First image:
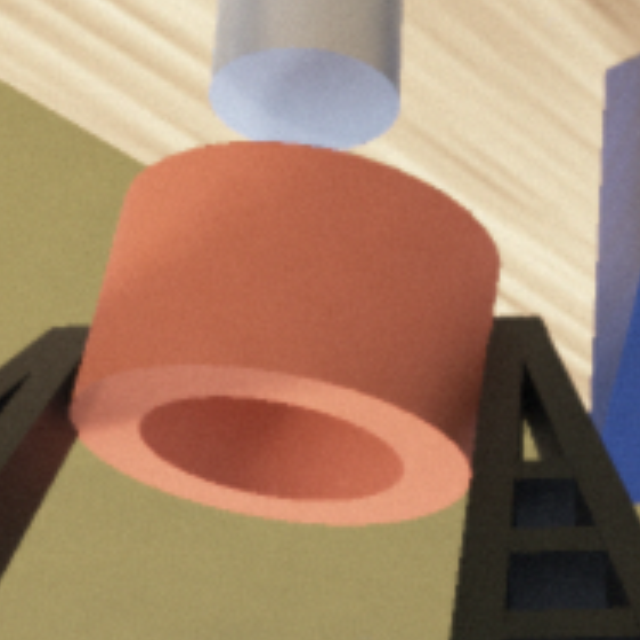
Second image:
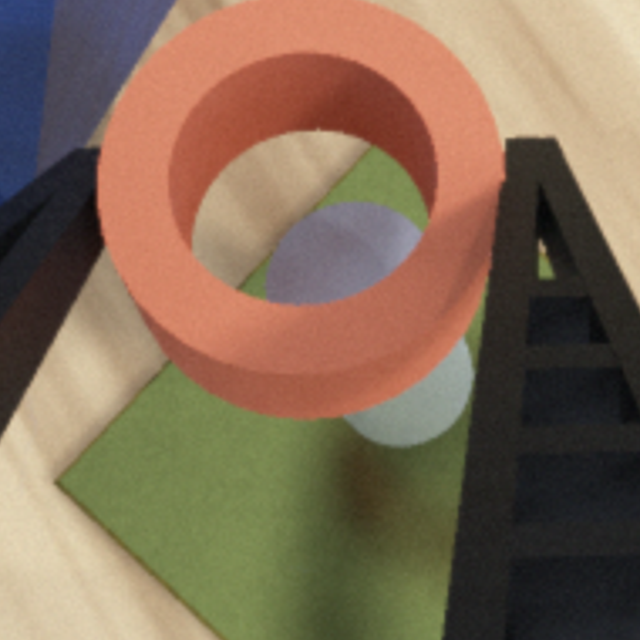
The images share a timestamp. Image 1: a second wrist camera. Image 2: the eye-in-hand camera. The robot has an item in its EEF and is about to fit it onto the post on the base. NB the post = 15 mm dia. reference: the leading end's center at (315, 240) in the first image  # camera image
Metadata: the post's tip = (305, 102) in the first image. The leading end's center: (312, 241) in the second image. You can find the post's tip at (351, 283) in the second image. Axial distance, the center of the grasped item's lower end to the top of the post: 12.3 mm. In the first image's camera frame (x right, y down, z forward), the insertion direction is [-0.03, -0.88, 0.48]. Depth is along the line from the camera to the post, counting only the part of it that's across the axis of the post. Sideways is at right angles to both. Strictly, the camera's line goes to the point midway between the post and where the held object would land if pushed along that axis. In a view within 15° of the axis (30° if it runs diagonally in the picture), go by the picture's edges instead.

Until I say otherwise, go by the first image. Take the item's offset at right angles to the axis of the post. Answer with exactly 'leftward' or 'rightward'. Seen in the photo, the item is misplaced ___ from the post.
rightward
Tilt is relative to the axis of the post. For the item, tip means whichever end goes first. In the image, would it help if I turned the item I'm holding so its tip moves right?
No
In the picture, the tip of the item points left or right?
right
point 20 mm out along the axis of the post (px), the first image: (290, 329)
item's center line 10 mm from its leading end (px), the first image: (291, 359)
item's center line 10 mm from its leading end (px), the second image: (308, 205)
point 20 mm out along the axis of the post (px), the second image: (315, 218)
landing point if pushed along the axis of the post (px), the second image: (335, 280)
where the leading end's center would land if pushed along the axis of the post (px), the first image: (323, 104)
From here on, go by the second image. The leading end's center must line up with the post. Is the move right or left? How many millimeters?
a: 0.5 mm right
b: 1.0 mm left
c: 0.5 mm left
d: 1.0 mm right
d
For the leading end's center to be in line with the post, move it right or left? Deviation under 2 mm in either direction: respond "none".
none
